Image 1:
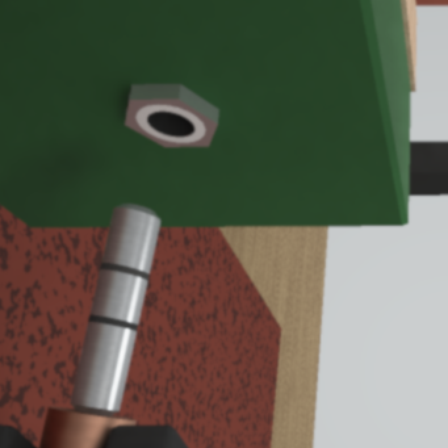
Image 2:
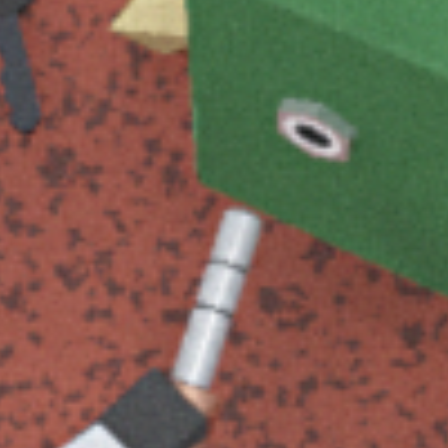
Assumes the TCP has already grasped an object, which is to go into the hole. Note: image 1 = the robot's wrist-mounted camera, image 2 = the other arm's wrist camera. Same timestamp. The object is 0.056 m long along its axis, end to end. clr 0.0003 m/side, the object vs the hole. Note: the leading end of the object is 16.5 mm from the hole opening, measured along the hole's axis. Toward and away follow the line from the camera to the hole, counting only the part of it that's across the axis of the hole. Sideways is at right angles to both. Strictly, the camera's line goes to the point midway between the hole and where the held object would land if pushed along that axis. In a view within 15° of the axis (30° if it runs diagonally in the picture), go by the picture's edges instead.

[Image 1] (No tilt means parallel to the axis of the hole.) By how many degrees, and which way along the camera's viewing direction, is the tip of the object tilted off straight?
12° toward the camera
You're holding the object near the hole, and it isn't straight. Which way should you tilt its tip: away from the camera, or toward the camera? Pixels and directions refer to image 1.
away
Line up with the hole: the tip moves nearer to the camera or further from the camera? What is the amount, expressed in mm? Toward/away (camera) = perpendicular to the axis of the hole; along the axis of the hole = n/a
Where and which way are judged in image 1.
2.9 mm further
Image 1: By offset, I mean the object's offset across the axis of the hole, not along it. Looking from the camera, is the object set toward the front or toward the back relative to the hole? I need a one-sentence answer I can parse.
It is set toward the front.
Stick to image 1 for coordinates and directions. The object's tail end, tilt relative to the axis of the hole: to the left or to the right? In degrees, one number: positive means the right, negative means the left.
-5
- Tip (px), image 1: (138, 209)
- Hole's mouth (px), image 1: (171, 124)
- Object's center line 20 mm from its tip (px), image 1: (108, 344)
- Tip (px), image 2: (245, 212)
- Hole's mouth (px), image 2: (312, 136)
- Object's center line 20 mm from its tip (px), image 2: (207, 329)
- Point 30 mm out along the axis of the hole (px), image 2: (229, 289)
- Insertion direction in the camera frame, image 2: [0.45, -0.81, 0.37]
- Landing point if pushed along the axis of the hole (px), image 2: (290, 130)
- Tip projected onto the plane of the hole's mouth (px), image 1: (150, 109)
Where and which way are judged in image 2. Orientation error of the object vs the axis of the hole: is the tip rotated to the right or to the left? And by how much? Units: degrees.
10° left
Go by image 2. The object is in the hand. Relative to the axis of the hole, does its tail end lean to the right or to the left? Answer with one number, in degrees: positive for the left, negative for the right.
-10
